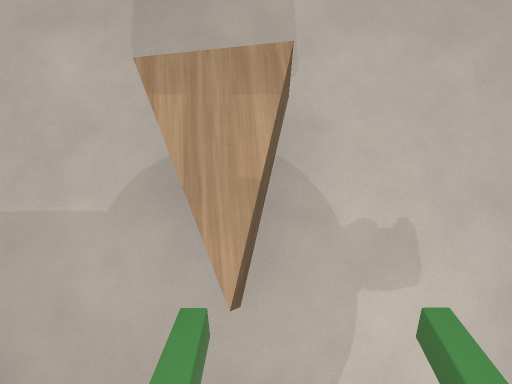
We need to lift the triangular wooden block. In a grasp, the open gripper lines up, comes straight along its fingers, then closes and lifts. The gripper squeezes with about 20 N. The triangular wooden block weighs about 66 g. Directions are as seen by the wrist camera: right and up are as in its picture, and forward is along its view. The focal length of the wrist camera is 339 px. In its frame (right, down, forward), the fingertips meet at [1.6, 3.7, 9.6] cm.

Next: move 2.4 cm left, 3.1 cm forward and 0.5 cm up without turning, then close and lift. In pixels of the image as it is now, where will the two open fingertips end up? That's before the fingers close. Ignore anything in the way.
[156, 277] and [313, 277]

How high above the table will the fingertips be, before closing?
1.4 cm

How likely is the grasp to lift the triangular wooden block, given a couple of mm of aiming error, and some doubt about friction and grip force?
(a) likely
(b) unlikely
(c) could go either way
a
